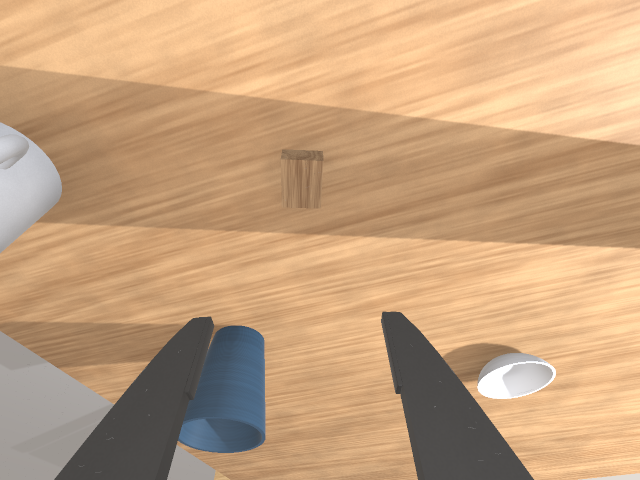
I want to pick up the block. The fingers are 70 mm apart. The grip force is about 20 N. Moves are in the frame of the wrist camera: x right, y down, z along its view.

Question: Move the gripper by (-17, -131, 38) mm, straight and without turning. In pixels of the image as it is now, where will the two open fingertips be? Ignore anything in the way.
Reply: (203, 56) and (335, 53)

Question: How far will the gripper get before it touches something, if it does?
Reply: All the way

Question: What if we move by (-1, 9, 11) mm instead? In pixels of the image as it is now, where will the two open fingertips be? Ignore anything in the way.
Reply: (219, 333) and (375, 329)

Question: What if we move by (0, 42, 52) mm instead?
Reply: (242, 371) and (364, 367)
